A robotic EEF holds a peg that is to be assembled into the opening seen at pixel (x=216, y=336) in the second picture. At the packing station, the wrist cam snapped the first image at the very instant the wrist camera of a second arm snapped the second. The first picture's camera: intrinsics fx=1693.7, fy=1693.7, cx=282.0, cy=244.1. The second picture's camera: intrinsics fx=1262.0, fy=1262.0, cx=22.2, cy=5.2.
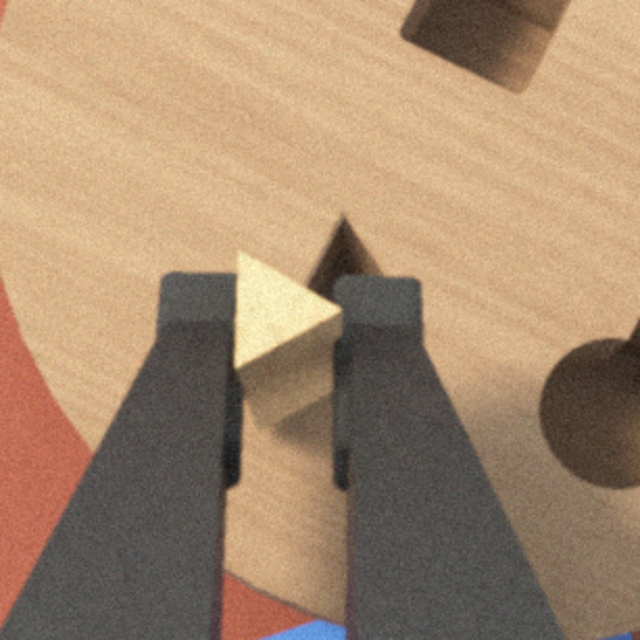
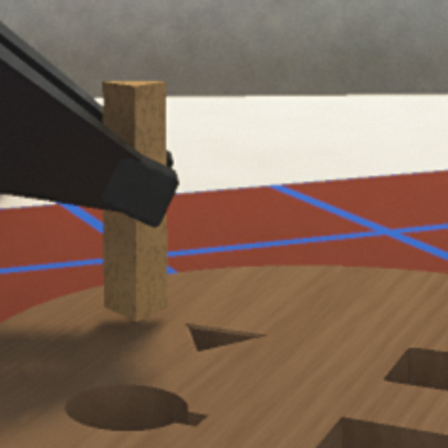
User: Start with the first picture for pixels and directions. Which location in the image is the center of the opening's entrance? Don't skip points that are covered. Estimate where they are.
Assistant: (348, 277)
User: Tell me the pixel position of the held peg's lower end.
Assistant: (287, 384)
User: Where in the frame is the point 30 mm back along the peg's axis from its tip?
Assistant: (272, 310)
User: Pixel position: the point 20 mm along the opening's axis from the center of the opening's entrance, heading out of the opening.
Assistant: (357, 222)
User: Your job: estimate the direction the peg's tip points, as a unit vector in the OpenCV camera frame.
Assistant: [0.04, 0.26, 0.97]
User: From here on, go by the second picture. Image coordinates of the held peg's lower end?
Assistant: (135, 312)
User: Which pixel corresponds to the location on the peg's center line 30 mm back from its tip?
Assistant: (134, 87)
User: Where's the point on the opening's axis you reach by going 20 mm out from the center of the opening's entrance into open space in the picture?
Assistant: (213, 182)
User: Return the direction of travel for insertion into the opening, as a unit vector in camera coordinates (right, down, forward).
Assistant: [0.03, 1.00, 0.06]
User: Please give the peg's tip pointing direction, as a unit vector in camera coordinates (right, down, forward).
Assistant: [0.01, 1.00, 0.02]
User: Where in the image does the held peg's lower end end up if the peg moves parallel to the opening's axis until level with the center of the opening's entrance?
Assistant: (135, 324)
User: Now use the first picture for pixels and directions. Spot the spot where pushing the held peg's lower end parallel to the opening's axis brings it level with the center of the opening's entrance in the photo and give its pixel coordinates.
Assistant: (287, 387)
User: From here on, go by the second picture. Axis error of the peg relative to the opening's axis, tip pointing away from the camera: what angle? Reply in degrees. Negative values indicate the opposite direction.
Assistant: -2.2
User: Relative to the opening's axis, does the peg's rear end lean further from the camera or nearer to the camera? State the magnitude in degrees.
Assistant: further, 2.2°
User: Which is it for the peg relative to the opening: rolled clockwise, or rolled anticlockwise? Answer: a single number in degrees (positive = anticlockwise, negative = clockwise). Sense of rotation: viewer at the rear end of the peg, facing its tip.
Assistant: 26.3
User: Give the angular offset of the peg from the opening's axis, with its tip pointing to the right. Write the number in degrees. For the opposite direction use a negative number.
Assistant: -0.9
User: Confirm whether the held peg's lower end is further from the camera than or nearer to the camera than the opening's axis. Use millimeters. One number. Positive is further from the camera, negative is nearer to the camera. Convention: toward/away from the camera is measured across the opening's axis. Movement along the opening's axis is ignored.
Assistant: 4.9
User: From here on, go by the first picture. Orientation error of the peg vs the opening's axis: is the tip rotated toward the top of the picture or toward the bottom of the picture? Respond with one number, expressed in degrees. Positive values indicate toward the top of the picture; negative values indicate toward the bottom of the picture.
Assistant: -1.1
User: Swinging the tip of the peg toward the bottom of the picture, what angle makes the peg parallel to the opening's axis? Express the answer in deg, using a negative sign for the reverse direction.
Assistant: -1.1
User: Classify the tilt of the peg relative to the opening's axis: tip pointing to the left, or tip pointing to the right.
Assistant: right
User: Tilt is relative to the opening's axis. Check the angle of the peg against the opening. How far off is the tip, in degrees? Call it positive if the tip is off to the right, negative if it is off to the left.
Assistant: +2.1°
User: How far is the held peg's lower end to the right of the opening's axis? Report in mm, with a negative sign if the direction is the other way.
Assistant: -5.6
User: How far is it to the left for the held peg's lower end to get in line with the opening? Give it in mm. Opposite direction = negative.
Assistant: -5.6
